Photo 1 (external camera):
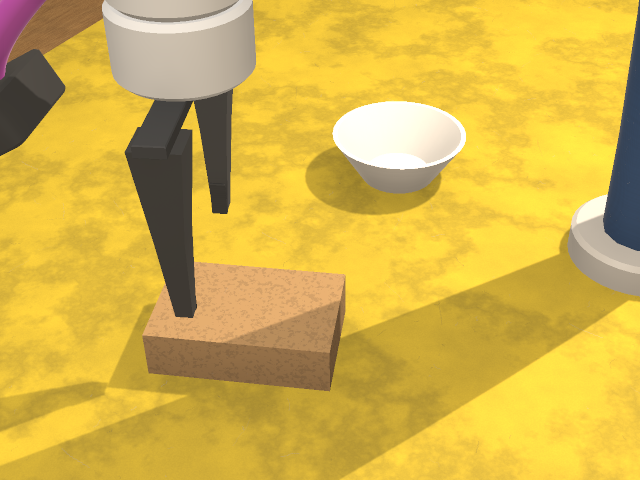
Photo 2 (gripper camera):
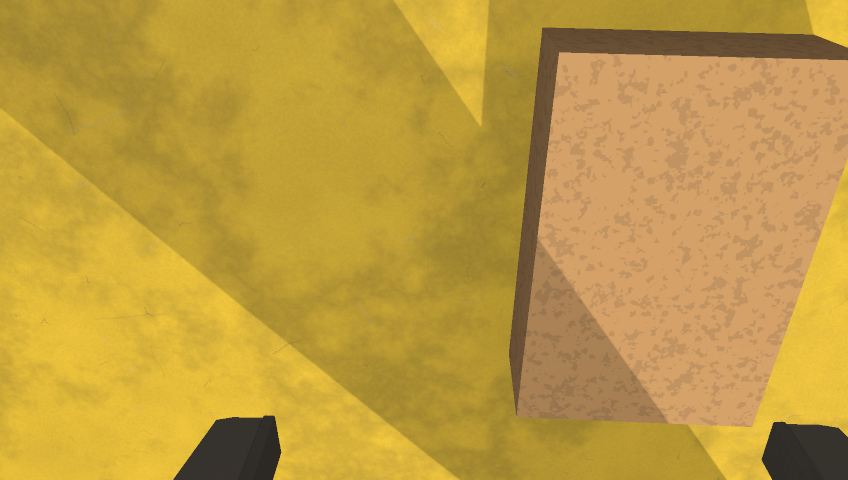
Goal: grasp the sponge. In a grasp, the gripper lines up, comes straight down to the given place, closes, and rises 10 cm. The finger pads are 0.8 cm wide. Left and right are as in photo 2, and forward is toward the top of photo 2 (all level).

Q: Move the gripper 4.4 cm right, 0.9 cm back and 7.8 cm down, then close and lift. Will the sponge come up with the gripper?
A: Yes

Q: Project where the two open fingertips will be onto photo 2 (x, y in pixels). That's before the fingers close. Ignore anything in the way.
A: (514, 248) and (799, 248)

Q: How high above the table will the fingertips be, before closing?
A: 1.9 cm
